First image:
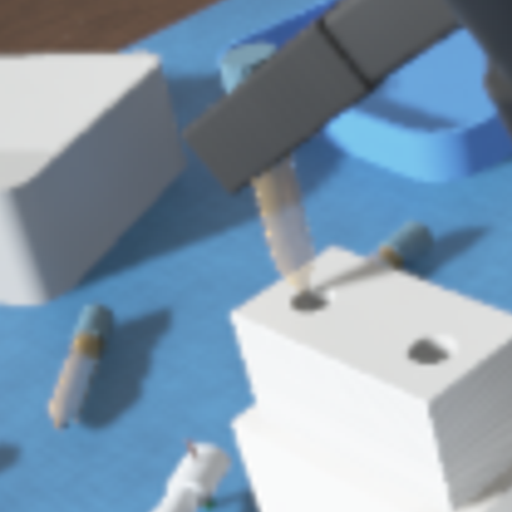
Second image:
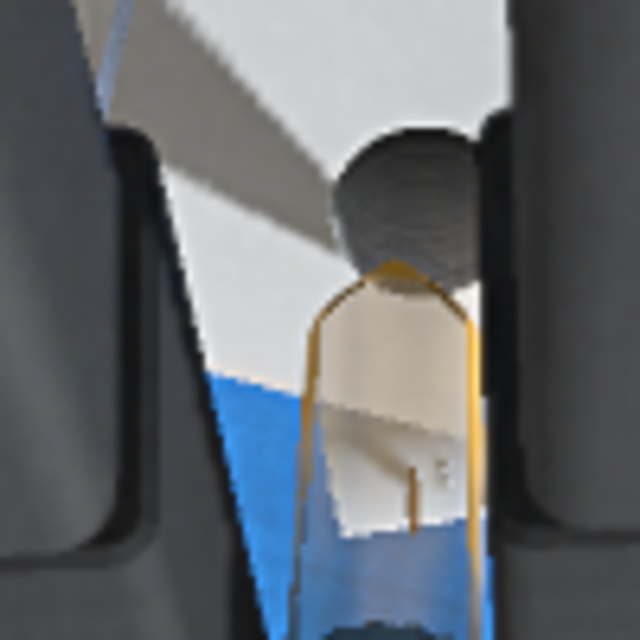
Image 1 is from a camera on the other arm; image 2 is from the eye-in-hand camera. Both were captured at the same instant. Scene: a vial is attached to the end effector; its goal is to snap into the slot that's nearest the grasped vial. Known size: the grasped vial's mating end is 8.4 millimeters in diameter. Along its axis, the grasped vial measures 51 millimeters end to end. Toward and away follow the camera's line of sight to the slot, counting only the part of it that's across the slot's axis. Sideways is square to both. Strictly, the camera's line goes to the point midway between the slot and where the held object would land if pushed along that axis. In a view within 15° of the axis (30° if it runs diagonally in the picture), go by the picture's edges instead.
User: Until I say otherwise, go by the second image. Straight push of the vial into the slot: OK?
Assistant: Not yet. Move the vial 1.4 mm to the right and 3.1 mm toward the viewer. Then push it straight in.
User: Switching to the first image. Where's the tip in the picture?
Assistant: (302,290)
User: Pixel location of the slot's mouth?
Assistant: (312,299)
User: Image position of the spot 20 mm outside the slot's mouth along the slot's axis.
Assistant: (291,212)
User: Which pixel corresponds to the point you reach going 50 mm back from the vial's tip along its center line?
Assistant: (248,61)
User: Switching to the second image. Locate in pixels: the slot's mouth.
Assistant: (424,213)
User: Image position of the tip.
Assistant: (394,279)
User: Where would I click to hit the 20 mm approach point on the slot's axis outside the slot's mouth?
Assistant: (420,423)
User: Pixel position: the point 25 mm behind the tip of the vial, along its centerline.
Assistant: (387,554)
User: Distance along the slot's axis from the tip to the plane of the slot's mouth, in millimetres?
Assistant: 0.8 mm
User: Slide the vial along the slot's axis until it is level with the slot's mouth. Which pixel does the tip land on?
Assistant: (395,271)
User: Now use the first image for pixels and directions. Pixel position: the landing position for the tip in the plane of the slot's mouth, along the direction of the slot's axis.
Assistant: (303,293)
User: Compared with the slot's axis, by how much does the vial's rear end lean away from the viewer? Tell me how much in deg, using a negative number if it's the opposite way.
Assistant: 0
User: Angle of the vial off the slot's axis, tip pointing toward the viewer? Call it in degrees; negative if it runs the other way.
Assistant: 0
